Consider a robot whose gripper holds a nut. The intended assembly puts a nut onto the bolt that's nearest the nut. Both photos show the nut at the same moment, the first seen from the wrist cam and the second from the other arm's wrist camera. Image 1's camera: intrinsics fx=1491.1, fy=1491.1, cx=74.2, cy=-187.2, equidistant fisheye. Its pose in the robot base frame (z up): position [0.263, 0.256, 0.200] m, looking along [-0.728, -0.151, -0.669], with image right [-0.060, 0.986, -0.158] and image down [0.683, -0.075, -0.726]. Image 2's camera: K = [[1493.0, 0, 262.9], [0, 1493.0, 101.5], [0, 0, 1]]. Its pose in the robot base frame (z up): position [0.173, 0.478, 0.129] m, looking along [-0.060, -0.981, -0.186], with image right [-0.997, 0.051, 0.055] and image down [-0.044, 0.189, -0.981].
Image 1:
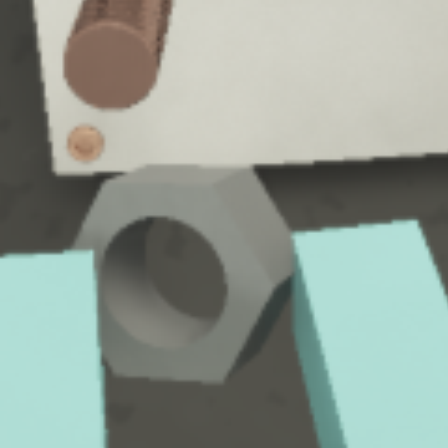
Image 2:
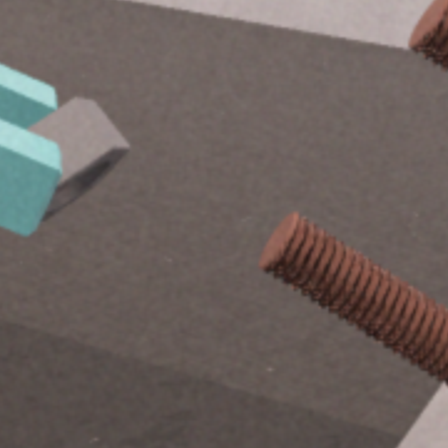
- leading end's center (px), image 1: [203, 258]
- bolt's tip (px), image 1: [109, 68]
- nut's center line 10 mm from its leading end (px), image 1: [163, 282]
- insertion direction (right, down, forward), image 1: [0.13, -0.22, 0.97]
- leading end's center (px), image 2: [78, 186]
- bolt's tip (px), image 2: [276, 239]
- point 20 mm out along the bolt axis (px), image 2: [178, 178]
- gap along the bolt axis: 34 mm
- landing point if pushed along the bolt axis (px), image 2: [256, 296]
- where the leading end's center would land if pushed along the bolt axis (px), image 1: [218, 117]
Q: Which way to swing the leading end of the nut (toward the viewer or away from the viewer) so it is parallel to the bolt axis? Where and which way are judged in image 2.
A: away
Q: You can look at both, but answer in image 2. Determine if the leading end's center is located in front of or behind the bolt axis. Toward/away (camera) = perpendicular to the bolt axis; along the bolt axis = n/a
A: in front
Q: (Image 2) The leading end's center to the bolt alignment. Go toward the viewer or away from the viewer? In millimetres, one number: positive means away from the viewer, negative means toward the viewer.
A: 11
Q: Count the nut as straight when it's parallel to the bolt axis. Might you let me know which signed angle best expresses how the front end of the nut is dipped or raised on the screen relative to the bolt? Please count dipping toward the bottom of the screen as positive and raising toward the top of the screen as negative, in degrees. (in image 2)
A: +20°
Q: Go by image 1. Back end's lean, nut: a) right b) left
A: b
